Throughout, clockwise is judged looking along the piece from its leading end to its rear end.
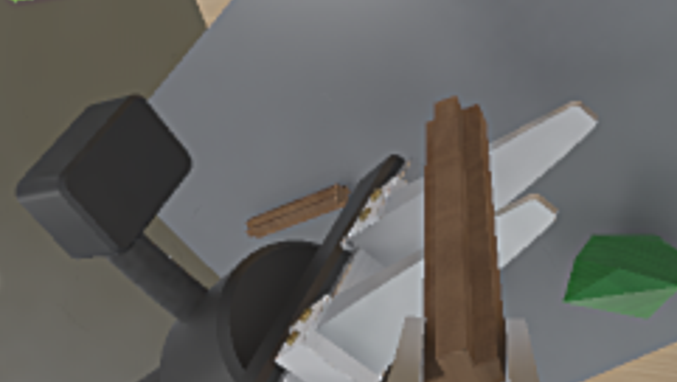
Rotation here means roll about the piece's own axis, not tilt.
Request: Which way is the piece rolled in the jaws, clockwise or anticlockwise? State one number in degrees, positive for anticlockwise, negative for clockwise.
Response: -23
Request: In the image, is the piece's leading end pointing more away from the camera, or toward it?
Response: Away
